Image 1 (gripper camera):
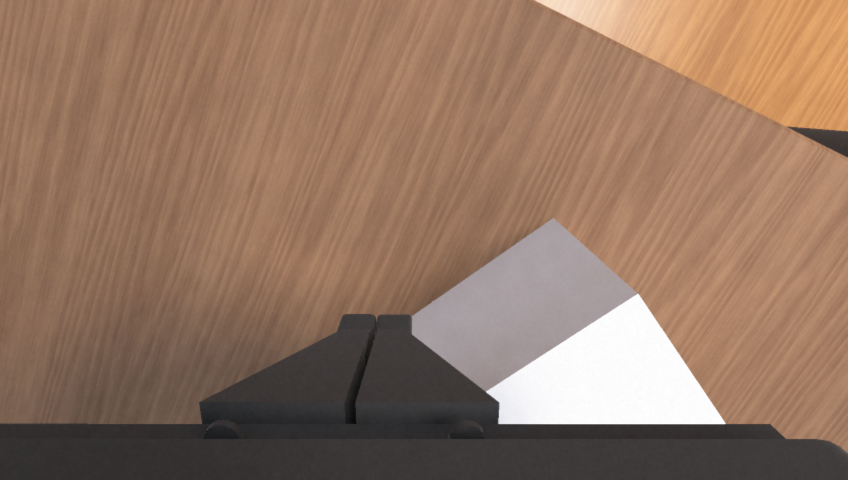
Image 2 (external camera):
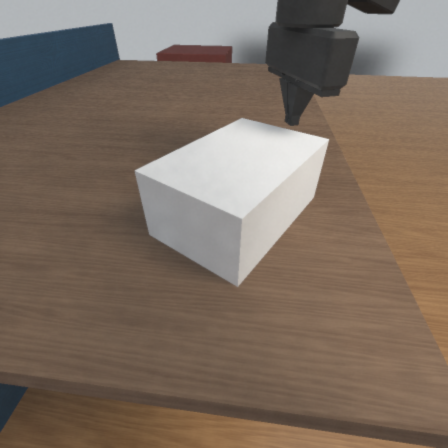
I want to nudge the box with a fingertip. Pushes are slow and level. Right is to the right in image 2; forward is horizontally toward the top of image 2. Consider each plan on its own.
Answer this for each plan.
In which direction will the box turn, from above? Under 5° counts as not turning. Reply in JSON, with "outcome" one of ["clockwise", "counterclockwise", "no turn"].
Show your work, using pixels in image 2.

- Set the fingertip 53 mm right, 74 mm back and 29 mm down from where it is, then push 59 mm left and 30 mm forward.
Center of mass: (240, 186)
Path: (347, 172) to (289, 160)
Looking along the push, its line passes 71 mm right of the center of mass.
Pushing on the right turns it counterclockwise.
Answer: {"outcome": "counterclockwise"}

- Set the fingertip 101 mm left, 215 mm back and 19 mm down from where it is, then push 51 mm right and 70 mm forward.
Center of mass: (240, 186)
Path: (199, 261) to (263, 202)
Looking along the push, its line passes 45 mm right of the center of mass.
Pushing on the right turns it counterclockwise.
Answer: {"outcome": "counterclockwise"}
